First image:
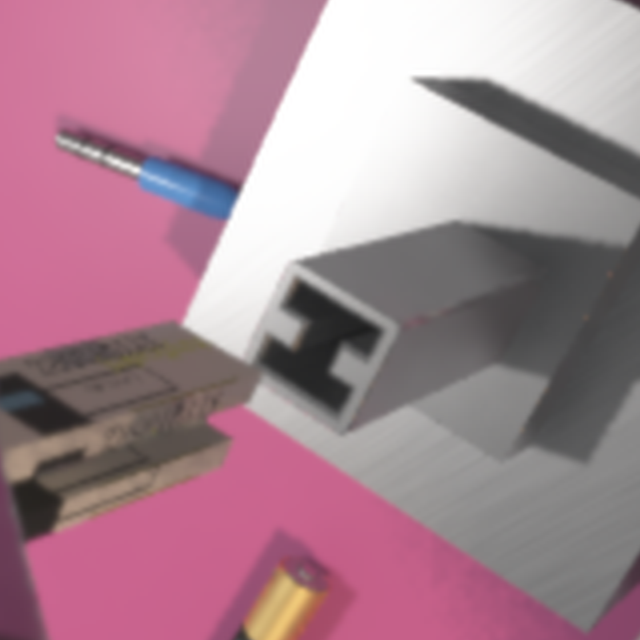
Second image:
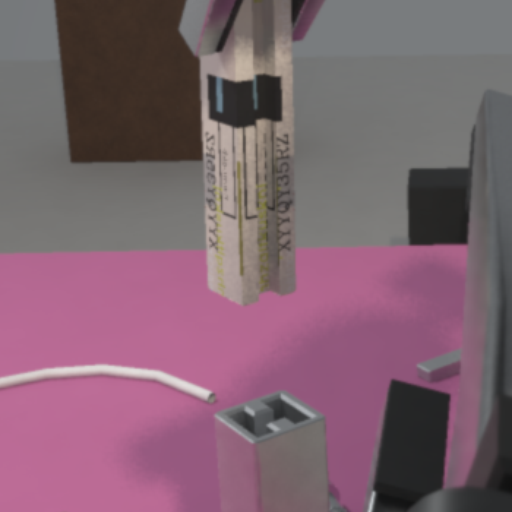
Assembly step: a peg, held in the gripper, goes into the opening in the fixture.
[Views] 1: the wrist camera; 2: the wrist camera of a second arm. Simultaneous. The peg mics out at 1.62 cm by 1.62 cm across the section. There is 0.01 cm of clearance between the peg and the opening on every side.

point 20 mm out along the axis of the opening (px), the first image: (260, 367)
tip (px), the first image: (199, 392)
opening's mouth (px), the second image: (269, 414)
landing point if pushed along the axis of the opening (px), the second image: (259, 415)
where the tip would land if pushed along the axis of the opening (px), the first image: (304, 355)

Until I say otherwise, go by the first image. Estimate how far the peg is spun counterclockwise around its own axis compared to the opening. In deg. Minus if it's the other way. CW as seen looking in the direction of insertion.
2.8
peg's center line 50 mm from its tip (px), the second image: (247, 103)

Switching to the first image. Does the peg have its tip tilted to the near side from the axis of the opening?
no
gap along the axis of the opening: 35.4 mm
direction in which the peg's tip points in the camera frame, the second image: [-0.02, 0.97, 0.24]
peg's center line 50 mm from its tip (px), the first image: (8, 451)

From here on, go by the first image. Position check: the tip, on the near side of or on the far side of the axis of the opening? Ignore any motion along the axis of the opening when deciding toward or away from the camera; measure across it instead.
far side

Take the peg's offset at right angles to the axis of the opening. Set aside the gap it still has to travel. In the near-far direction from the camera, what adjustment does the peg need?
Move it nearer the camera.
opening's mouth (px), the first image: (316, 347)
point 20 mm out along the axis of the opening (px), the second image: (265, 345)
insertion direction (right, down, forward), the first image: [0.61, -0.14, 0.78]
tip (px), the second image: (252, 291)
